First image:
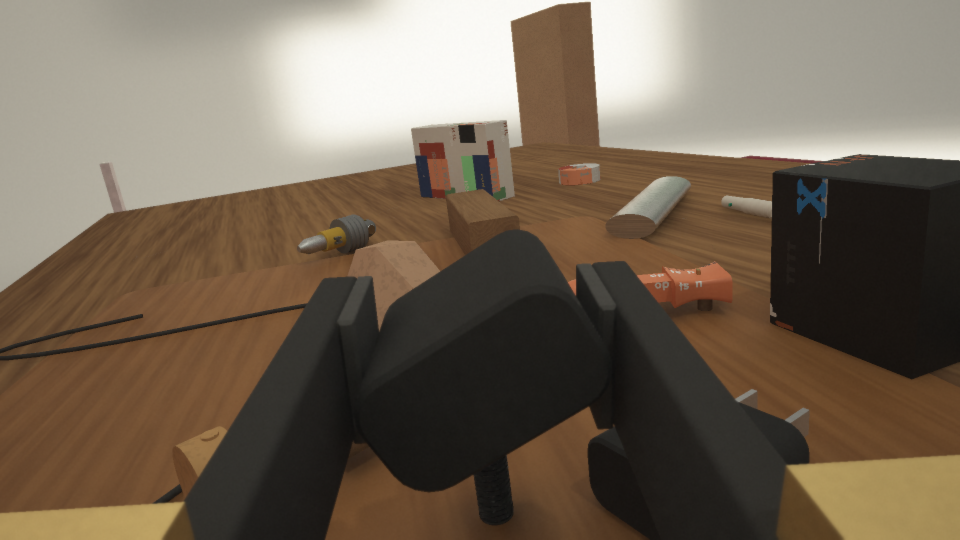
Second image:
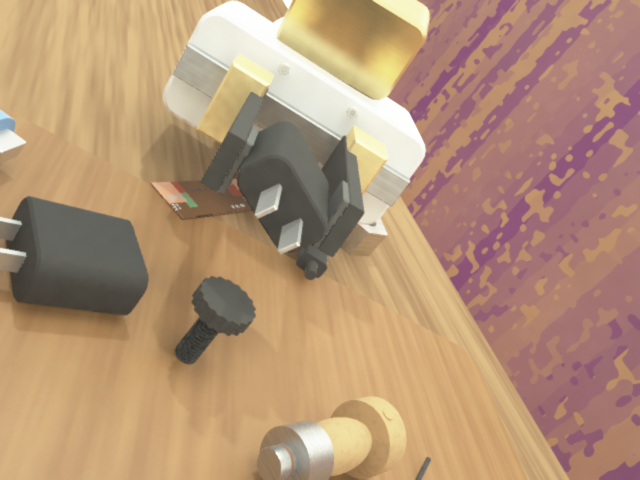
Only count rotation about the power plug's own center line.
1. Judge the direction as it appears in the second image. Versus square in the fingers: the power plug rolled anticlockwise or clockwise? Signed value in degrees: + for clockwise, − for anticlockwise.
30.2
